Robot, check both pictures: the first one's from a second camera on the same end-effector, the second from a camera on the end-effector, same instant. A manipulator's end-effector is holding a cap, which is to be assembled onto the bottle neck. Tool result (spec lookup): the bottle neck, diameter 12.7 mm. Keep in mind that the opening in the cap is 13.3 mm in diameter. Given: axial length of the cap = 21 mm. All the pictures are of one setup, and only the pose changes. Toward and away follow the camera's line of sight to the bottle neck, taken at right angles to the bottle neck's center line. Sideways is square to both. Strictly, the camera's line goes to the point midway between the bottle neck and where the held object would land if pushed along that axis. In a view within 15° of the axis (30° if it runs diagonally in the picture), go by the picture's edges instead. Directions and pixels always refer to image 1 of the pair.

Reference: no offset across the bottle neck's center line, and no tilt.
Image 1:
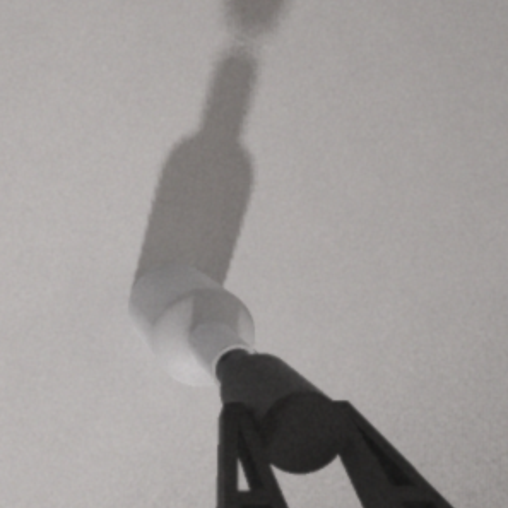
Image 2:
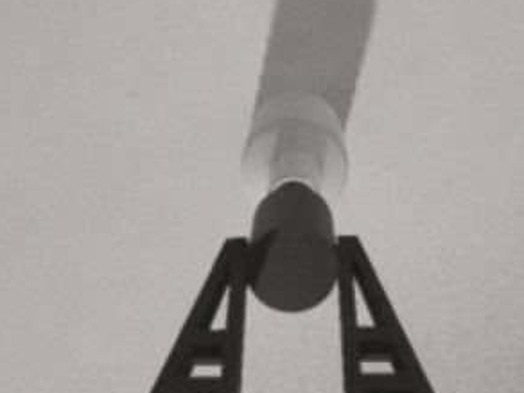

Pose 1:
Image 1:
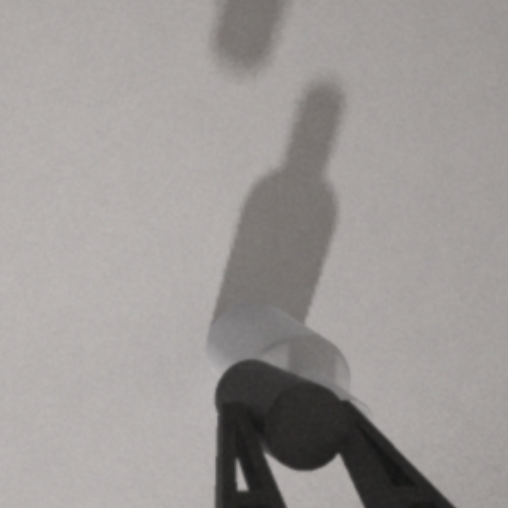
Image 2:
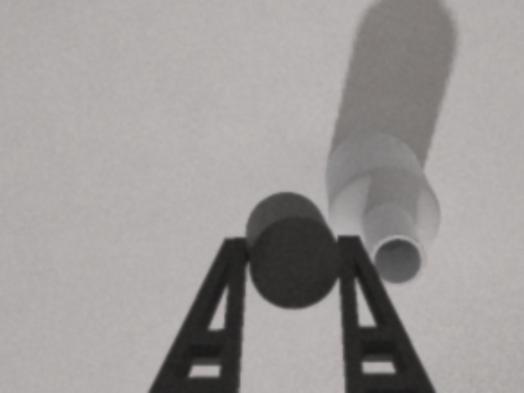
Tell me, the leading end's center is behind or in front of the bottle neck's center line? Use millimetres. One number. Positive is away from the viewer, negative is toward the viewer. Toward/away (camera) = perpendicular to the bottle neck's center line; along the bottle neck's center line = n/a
-24.0
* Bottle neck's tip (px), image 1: [346, 425]
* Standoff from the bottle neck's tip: 4.0 mm
